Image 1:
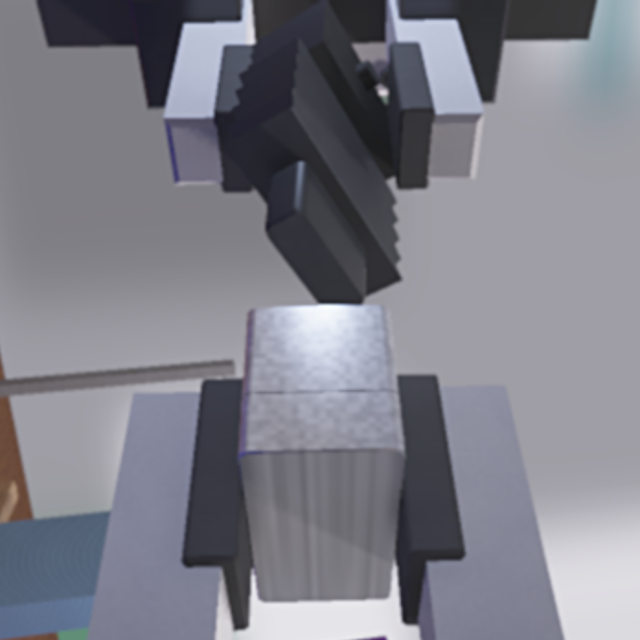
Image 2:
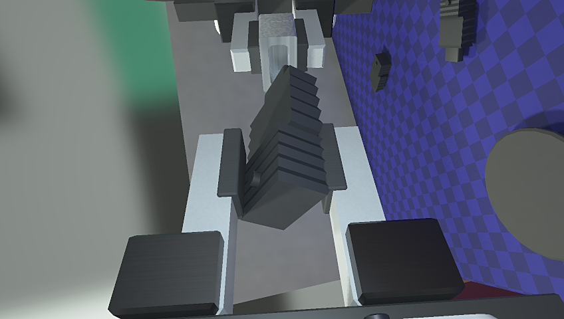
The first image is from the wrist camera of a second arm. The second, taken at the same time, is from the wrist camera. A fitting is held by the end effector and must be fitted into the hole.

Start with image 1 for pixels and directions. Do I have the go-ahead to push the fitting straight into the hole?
Not yet. Tilt the fitting's rear end 2° to the left, pivoting on its tip. Turn it 31° anticlockwise, as seen from its rear end. Shift the fitting 5.3 mm away from the viewer. Then push it straight in.
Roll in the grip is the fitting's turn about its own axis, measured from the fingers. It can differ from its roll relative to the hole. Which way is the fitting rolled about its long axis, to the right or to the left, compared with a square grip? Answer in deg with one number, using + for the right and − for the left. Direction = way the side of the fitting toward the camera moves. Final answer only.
-31
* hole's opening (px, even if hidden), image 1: (320, 394)
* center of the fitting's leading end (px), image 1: (317, 268)
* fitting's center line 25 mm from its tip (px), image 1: (320, 182)
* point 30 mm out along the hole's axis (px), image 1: (317, 264)
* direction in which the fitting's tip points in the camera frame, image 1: [-0.01, 0.74, -0.67]
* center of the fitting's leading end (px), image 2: (280, 83)
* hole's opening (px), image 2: (279, 66)
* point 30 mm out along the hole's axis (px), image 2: (281, 104)
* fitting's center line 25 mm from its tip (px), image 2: (280, 122)
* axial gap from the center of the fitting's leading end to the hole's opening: 21.7 mm
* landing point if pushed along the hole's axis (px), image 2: (278, 56)
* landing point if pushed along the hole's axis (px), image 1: (319, 366)
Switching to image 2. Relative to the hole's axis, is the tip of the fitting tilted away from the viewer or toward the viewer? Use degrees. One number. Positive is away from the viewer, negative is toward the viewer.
-1
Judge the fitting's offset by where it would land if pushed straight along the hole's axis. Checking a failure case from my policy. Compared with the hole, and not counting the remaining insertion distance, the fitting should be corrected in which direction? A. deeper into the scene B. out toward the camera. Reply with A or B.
A
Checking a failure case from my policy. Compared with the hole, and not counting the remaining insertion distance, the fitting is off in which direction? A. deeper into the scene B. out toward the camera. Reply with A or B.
B
